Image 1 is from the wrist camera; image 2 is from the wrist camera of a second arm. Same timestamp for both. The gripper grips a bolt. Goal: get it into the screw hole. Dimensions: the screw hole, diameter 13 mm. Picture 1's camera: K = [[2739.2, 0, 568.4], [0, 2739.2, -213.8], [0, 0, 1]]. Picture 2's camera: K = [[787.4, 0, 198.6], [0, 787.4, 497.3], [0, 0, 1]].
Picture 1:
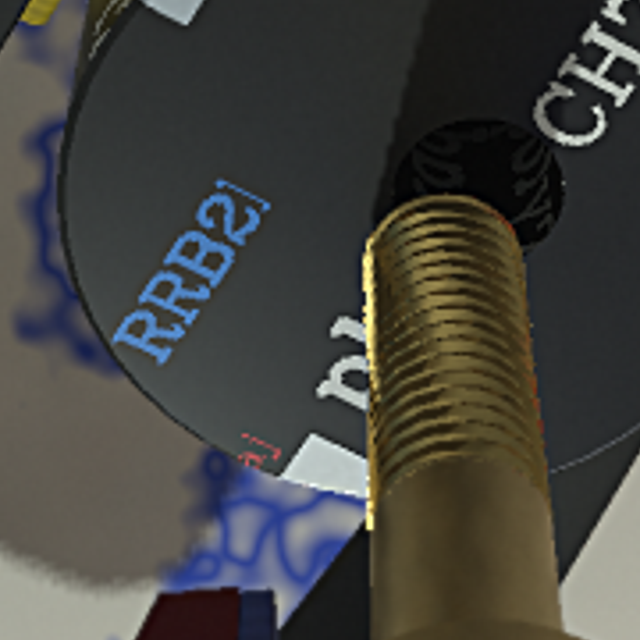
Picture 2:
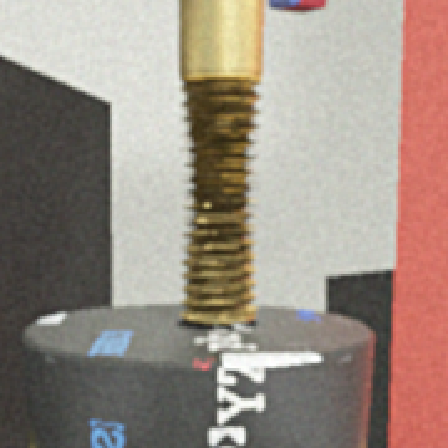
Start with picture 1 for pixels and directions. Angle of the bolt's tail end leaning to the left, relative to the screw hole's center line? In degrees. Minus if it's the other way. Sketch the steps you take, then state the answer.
Tip at x=443, y=257
30 mm back along its center line: x=459, y=506
If it were straight, that would be at x=459, y=506
The difference has a component of 0.0 px to the left
At about 15.46 px/mm, that's 0.0 / 15.46 = 0.0 mm
Its tail end leans asin(0.0 / 30) = 0° that way
Final answer: 0
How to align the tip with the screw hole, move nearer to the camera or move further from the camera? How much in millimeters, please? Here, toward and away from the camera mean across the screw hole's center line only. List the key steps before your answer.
Picture 1: tip at x=443, y=257, screw hole at x=478, y=194
Picture 2: tip at x=218, y=318, screw hole at x=217, y=323
Let g be the gap along the axis, d the offset away from picture 1's camera, and s the offset to the right in picture 1
s ≈ -2.9 mm
In picture 1 it looks 4.4 mm out along the axis: 0.51 g + 0.86 d + 0.01 s = 4.4
In picture 2 it looks 0.8 mm out along the axis: 0.99 g - 0.13 d + 0.1 s = 0.8
Solving: g = 1.6 mm, d = 4.2 mm
Final answer: Nearer, 4.2 mm
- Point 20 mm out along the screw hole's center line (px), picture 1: x=491, y=346
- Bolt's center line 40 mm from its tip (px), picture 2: x=221, y=15
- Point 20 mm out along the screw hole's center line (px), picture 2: x=218, y=188
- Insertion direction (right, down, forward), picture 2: [0.00, 0.93, 0.37]
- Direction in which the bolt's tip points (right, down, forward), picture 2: [0.00, 0.93, 0.37]
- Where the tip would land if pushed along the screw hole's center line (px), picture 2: x=218, y=328
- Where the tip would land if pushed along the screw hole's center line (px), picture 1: x=442, y=245
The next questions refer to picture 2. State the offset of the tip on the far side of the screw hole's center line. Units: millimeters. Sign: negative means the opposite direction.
-5.1
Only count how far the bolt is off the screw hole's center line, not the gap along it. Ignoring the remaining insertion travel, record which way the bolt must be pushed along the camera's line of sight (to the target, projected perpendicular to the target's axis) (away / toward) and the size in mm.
Away, 5.1 mm
